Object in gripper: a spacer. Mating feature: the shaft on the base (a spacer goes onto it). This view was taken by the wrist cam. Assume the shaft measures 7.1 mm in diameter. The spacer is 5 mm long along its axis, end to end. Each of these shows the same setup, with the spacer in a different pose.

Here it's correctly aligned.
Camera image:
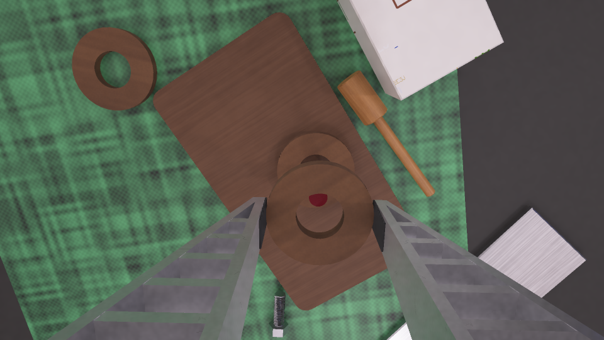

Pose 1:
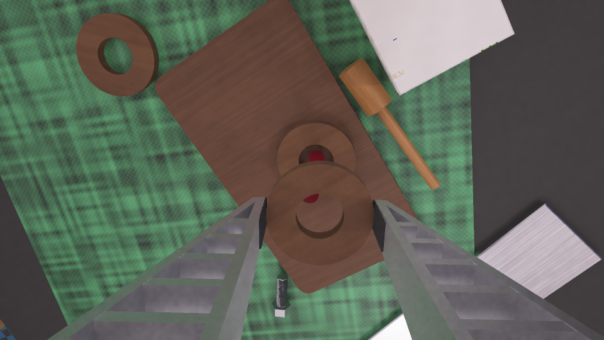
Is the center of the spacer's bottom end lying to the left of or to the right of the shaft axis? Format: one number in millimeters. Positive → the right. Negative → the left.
5
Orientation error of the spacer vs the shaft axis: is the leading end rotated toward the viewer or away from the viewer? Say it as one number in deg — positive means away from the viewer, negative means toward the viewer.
6
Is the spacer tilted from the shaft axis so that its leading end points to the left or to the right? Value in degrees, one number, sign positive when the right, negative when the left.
-4
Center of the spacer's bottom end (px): (319, 210)
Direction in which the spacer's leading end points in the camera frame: [0.00, -0.27, 0.96]

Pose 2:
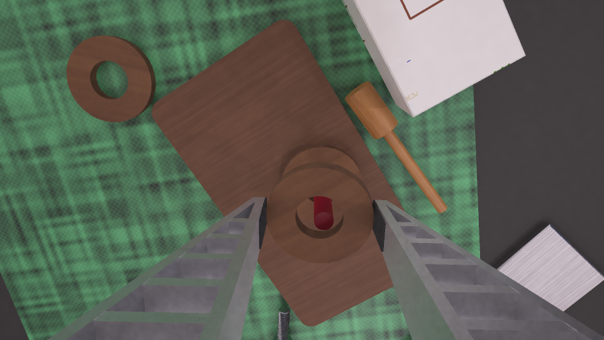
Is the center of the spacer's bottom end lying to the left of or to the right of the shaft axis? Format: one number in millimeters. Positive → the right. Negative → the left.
-1
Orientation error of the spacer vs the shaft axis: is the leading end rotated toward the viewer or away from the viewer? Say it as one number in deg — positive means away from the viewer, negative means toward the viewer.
-5
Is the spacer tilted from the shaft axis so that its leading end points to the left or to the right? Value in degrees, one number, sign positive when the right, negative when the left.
3
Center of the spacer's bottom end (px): (320, 210)
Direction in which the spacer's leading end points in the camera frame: [0.07, -0.38, 0.92]

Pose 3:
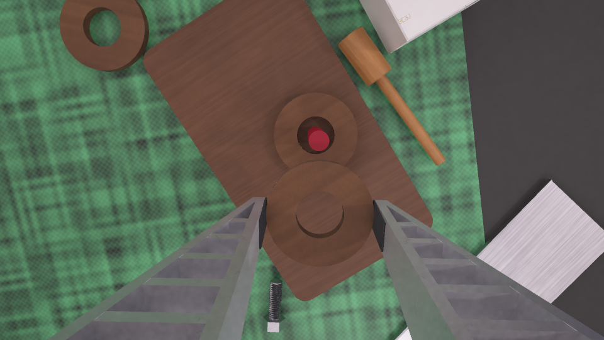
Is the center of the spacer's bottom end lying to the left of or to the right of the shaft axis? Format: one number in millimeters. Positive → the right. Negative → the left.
0
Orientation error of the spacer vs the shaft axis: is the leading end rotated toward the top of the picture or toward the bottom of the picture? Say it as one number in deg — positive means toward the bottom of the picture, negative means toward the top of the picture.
0
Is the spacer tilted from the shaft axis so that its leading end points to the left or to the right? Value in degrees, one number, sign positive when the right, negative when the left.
0
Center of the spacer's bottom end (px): (319, 211)
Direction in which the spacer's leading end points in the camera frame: [0.00, -0.14, 0.99]
